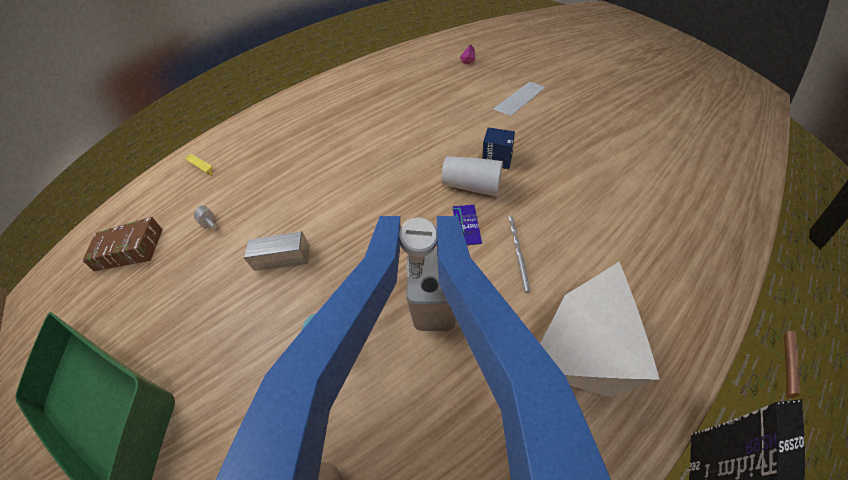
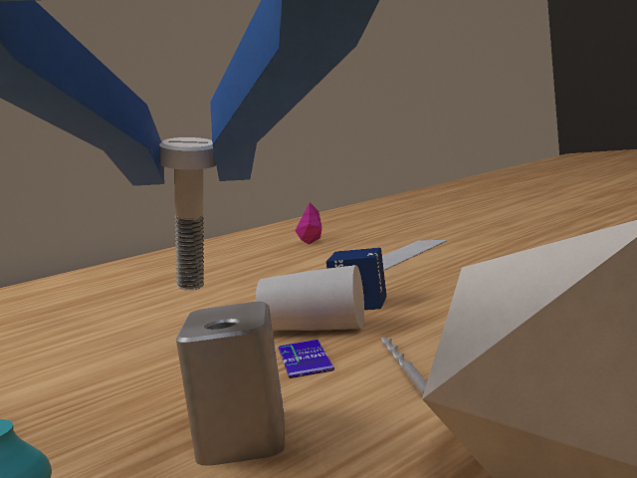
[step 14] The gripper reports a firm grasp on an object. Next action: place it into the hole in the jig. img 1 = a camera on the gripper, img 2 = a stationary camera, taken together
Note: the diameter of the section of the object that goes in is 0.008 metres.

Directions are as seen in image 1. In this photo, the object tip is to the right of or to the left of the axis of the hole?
left
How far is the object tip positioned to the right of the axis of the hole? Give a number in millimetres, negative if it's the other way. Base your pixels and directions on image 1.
-7.1
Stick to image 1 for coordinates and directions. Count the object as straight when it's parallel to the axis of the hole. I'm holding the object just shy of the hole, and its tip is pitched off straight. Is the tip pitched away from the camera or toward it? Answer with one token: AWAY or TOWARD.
AWAY
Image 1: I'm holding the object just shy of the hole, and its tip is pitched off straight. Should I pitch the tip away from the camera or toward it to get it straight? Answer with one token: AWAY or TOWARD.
TOWARD
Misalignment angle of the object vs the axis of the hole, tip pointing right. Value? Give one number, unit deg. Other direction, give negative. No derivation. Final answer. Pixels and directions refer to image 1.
-7
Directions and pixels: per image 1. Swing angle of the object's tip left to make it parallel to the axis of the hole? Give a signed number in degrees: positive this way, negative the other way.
-7
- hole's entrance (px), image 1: (430, 284)
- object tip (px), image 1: (414, 272)
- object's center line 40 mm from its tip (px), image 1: (418, 234)
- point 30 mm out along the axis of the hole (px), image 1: (425, 250)
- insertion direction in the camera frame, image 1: [0.08, 0.61, 0.79]
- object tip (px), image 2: (190, 285)
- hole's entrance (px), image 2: (221, 324)
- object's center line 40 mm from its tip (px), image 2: (188, 146)
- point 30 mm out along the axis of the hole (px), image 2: (206, 221)
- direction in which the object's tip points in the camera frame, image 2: [-0.04, 0.95, 0.31]
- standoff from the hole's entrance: 12.5 mm
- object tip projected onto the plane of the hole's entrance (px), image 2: (196, 327)
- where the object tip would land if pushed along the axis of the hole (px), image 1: (416, 285)
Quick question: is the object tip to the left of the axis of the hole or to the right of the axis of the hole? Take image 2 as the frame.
left
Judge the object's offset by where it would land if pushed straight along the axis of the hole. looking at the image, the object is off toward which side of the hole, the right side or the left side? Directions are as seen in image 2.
the left side
